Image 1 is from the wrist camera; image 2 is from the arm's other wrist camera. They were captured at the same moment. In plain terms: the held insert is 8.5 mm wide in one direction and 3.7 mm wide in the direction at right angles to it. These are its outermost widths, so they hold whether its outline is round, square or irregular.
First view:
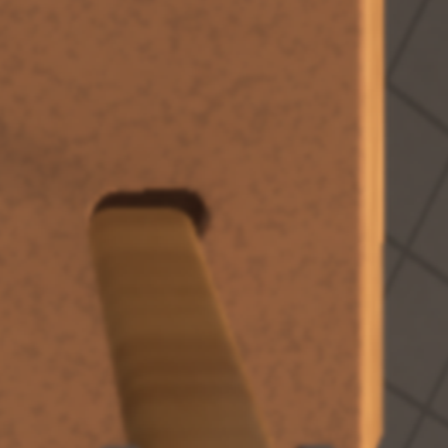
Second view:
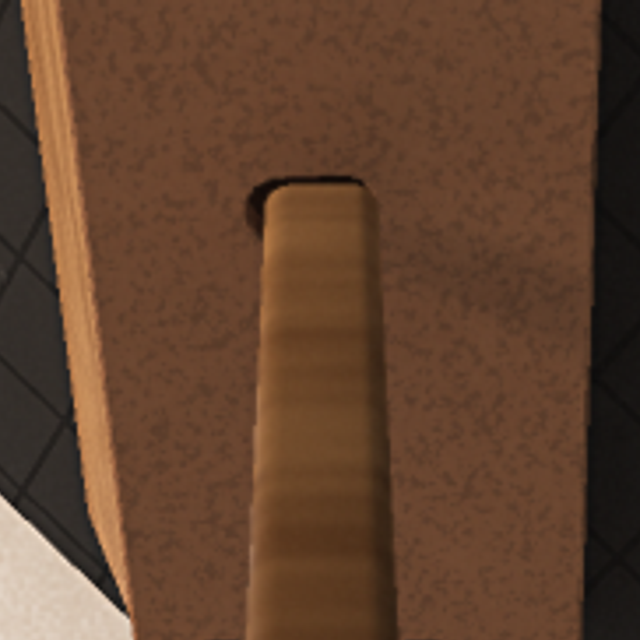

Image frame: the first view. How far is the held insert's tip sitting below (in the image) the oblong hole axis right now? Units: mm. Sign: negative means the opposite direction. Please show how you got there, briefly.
Tip at (139, 232), oblong hole at (149, 219)
Gap along the axis ≈ 1.4 mm
Pushed straight in, it lands at (138, 227)
Its miss has a component of 8.4 px toward the bottom of the picture
Scale that way ≈ 12.15 px/mm
Offset = 8.4 / 12.15 = 0.7 mm
Answer: 0.7
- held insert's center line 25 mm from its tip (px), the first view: (162, 314)
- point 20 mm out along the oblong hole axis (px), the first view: (167, 281)
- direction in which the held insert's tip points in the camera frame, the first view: [-0.04, -0.34, 0.94]
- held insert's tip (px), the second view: (321, 209)
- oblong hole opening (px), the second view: (310, 209)
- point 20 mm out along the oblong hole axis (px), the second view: (310, 332)
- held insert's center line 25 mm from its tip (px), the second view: (322, 368)
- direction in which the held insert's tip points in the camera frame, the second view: [0.02, -0.64, 0.77]
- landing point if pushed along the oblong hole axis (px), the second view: (321, 200)

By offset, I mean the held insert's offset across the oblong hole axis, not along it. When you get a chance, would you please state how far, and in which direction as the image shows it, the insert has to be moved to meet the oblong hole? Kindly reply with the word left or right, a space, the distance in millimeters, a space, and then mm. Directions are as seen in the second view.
left 0.8 mm

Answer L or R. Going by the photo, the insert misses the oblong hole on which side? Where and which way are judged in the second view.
R

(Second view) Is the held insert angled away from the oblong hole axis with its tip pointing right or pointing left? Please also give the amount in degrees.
0°
